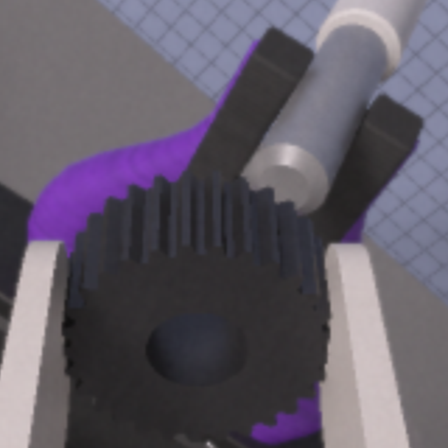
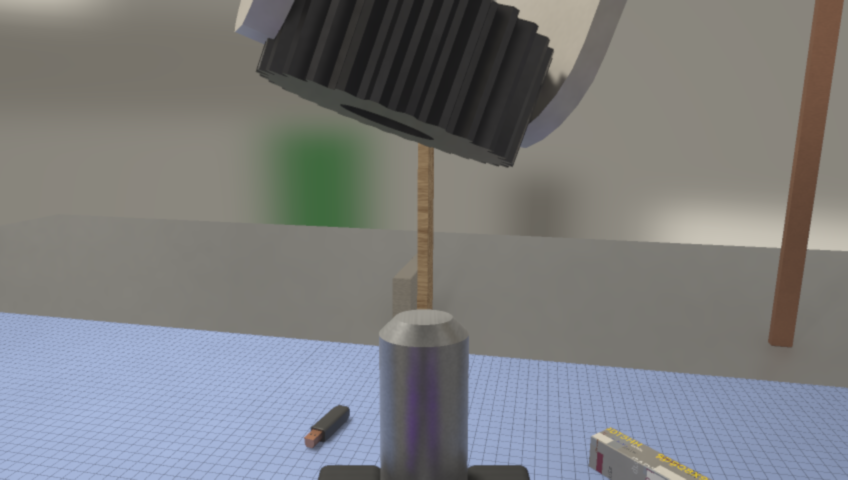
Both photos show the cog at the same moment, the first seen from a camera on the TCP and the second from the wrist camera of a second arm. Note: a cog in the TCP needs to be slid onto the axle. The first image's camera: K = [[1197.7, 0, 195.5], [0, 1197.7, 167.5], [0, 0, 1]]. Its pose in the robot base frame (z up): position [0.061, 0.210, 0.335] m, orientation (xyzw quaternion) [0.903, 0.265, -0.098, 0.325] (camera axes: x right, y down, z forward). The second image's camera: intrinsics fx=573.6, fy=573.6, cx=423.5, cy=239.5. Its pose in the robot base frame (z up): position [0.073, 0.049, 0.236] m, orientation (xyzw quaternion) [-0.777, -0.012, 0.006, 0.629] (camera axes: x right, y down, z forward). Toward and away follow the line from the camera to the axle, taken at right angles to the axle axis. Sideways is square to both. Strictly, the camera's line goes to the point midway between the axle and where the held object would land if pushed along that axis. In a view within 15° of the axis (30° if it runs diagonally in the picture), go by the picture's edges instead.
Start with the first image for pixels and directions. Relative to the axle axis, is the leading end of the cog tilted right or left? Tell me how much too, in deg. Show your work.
Leading end at (197, 273)
10 mm back along its center line: (197, 334)
If it were straight, that would be at (167, 324)
The difference has a component of 31.3 px right
At about 9.26 px/mm, that's 31.3 / 9.26 = 3.4 mm
Its tail end leans asin(3.4 / 10) = 20° that way, so its leading end points left
=> Left, 20 deg

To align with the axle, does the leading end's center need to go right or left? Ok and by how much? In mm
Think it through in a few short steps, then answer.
Leading end at (197, 273), axle at (284, 187)
Gap along the axis ≈ 22.5 mm
Pushed straight on, it lands at (253, 177)
Its miss has a component of 31.9 px left
Scale that way ≈ 7.71 px/mm
Offset = 31.9 / 7.71 = 4.1 mm
=> Right, 4.1 mm

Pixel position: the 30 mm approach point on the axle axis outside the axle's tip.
(211, 323)

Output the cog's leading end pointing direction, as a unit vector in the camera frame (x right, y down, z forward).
[0.00, -0.60, 0.80]

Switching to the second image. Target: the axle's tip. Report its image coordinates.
(424, 316)

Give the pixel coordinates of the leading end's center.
(387, 122)

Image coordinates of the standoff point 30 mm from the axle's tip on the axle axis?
(424, 55)

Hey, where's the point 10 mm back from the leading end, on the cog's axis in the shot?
(417, 35)

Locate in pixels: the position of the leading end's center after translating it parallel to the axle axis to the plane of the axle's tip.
(389, 319)
